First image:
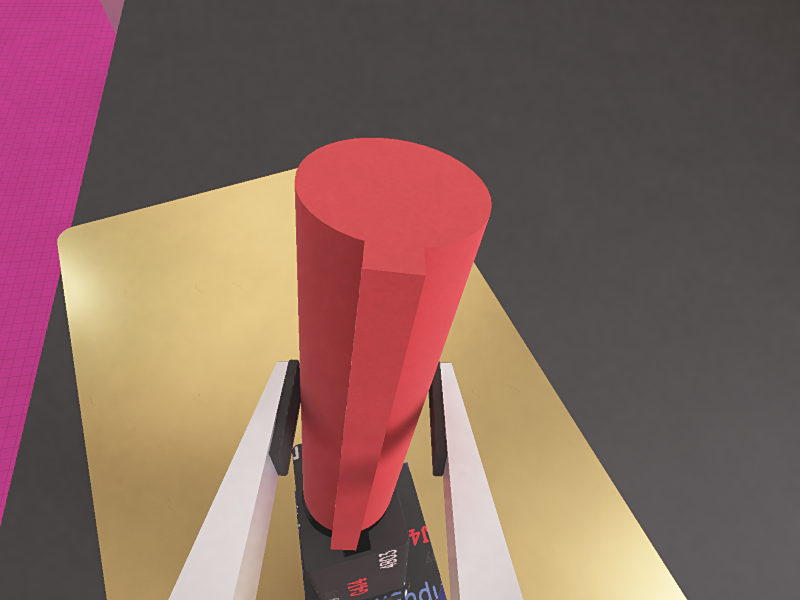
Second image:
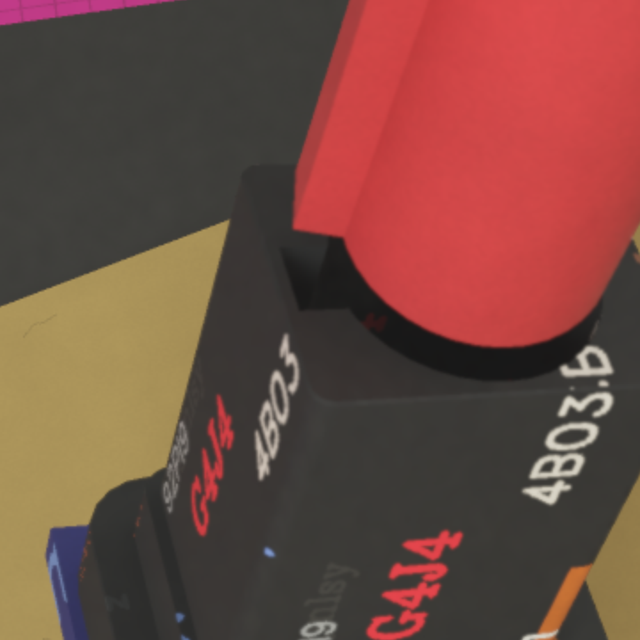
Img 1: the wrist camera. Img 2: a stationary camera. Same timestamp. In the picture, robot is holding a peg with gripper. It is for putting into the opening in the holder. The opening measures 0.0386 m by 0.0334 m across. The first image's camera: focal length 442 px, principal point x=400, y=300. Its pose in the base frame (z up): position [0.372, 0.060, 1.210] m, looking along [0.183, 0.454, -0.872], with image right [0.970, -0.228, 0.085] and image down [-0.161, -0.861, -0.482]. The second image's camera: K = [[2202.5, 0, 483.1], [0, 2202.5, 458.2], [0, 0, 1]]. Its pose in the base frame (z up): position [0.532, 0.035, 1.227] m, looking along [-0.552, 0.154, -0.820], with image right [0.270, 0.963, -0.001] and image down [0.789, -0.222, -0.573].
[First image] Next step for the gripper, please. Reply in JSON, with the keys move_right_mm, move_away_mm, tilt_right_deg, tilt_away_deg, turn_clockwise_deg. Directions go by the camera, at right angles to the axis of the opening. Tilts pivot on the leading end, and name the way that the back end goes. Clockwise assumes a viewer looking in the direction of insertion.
{"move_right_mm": -1.0, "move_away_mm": 1.4, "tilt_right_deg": -7, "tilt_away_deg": 2, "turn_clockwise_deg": -15}
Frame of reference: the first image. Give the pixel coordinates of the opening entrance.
x=346, y=490
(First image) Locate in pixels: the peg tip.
x=348, y=484
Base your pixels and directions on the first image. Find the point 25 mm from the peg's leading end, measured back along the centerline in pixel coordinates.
x=353, y=454
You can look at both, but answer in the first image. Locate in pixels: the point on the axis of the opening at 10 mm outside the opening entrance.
x=344, y=480
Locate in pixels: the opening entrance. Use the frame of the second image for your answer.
x=466, y=272
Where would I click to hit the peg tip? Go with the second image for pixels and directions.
x=477, y=229
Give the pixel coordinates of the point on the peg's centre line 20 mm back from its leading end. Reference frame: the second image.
x=526, y=117
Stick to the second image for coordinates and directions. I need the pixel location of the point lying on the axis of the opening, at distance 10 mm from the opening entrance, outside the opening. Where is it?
x=489, y=212
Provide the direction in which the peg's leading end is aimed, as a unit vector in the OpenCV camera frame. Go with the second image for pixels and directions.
[-0.26, 0.51, 0.82]
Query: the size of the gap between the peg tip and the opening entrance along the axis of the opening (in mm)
8.4
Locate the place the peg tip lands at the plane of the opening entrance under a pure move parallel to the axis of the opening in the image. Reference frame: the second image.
x=458, y=279
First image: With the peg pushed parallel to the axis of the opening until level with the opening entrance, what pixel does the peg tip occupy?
x=350, y=493
